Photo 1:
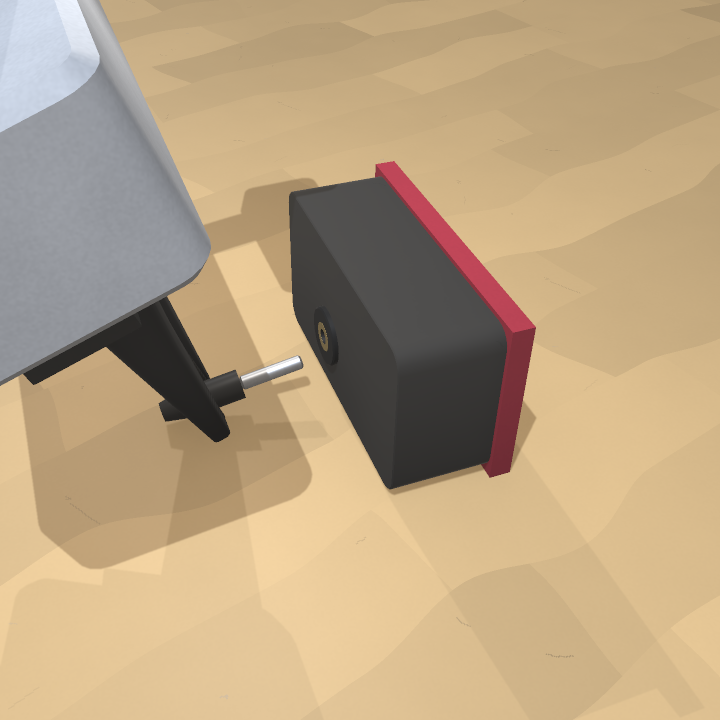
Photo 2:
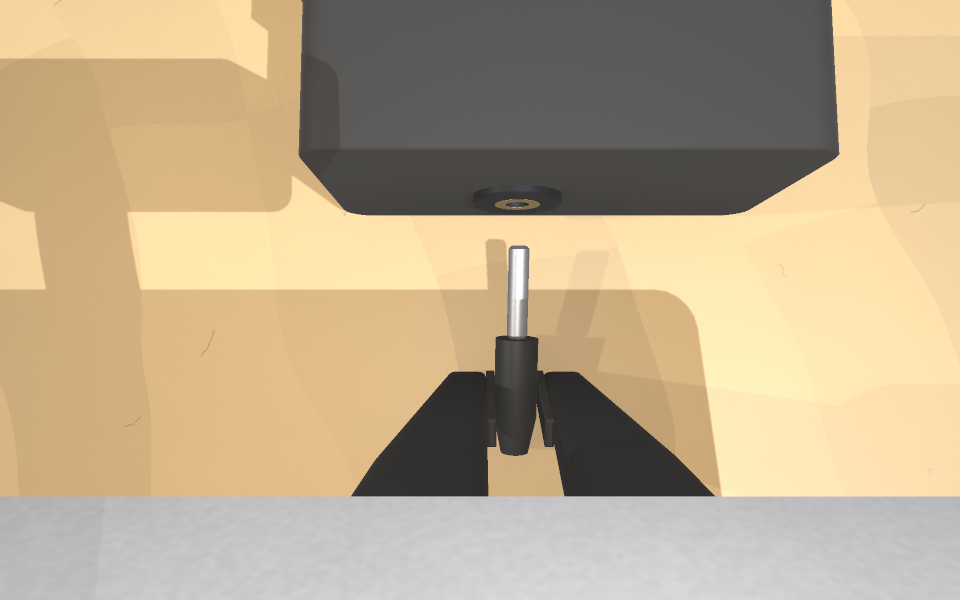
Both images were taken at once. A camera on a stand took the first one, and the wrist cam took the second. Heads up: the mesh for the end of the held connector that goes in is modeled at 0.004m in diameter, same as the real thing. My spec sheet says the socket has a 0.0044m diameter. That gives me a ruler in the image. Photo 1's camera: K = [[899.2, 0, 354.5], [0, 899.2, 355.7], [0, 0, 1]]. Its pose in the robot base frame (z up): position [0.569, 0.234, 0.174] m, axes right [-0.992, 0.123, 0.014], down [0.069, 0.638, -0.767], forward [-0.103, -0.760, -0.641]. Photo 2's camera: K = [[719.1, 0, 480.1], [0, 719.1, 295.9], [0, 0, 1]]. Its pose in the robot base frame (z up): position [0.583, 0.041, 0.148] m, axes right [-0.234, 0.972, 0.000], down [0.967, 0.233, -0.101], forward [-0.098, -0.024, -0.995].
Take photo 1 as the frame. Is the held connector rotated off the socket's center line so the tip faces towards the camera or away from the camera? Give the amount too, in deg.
towards, 8 deg

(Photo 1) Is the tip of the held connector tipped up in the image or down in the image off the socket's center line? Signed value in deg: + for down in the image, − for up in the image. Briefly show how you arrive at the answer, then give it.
Tip at (301, 361)
30 mm back along its center line: (199, 398)
If it were straight, that would be at (195, 385)
The difference has a component of 14.2 px down in the image
At about 3.68 px/mm, that's 14.2 / 3.68 = 3.9 mm
Its back end leans asin(3.9 / 30) = 7° that way, so its tip points up in the image
Answer: -7

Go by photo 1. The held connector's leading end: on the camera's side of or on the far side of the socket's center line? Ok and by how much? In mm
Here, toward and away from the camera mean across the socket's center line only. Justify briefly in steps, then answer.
Photo 1: tip at (301, 361), socket at (323, 336)
Photo 2: tip at (519, 245), socket at (517, 204)
Let g be the gap along the axis, d the offset away from photo 1's camera, and s the offset downward in photo 1
s ≈ 5.4 mm
In photo 1 it looks 7.3 mm out along the axis: 0.97 g + 0.25 d = 7.3
In photo 2 it looks 0.3 mm across the axis (right is positive): -0.79 d + 0.61 s = 0.3
Solving: g = 6.5 mm, d = 3.8 mm
Answer: far side, 3.8 mm
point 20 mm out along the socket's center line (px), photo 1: (253, 352)
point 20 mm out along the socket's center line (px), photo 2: (517, 312)
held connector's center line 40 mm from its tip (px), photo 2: (514, 448)
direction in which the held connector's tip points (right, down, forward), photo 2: [0.02, -1.00, -0.09]
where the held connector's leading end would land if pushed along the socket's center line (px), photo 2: (519, 212)
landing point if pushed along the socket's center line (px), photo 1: (324, 356)
